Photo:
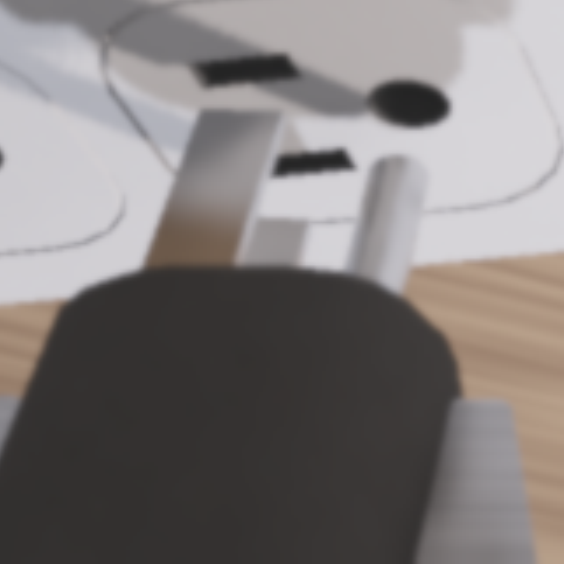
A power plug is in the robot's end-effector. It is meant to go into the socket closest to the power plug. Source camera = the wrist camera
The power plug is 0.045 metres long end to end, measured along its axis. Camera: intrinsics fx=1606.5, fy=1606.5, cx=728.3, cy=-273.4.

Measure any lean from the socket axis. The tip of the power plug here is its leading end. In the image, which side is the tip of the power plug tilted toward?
Right

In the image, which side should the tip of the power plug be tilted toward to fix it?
Left

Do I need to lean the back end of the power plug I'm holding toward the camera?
No.

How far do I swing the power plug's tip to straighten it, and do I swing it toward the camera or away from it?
5.9°, toward the camera

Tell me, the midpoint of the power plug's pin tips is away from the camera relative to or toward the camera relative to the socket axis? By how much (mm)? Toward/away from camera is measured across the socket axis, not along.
Away, 2.5 mm

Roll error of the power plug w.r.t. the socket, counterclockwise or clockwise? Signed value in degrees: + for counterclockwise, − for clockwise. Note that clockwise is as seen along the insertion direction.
-10.3
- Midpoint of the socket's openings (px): [337, 112]
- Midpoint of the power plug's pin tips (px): [325, 168]
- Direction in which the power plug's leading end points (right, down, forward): [0.02, -0.58, 0.81]
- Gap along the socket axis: 3.5 mm
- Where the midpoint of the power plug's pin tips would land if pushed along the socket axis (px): [333, 129]
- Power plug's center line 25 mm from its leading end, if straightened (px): [251, 499]
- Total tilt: 6.4°
